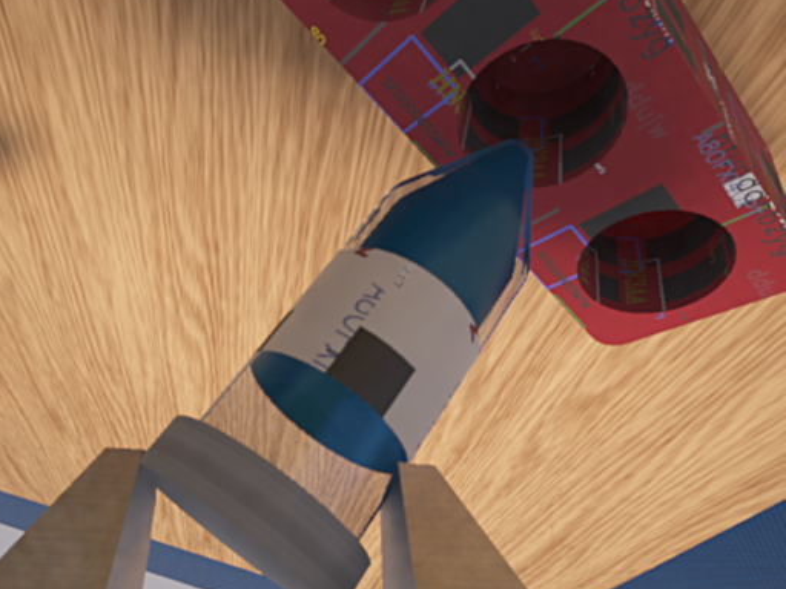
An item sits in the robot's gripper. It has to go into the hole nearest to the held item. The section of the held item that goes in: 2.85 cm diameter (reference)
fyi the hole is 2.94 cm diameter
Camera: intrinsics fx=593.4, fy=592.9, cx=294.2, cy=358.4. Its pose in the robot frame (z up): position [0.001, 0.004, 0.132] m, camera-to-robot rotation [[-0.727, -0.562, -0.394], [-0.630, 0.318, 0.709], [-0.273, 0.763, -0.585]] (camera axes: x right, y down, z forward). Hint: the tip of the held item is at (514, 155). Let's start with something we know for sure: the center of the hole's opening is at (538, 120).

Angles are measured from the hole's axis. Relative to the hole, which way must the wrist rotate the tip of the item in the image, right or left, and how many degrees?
Left, 21.3 degrees
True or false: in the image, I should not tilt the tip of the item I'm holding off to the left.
False
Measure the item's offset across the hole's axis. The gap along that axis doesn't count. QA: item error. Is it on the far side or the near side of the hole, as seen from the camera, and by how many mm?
Far side, 4.9 mm
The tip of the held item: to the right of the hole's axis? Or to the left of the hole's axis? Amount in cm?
left, 0.36 cm
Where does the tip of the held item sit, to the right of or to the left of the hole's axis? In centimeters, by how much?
left, 0.36 cm
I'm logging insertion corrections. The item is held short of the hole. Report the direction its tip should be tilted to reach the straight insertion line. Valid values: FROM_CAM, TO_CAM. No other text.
FROM_CAM
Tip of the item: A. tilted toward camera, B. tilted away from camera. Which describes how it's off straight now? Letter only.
A
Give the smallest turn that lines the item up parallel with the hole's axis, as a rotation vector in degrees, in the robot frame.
[20, -9, 0]
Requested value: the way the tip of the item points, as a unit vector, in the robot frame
[-0.15, -0.34, -0.93]
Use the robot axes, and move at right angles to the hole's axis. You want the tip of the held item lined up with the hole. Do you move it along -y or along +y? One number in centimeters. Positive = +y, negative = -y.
-0.58
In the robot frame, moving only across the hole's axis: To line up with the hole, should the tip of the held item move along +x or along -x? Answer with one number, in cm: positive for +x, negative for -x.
0.18
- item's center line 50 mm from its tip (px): (376, 344)
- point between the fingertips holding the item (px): (270, 476)
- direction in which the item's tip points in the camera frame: [0.58, -0.73, 0.36]
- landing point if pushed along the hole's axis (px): (515, 145)
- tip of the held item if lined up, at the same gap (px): (537, 130)
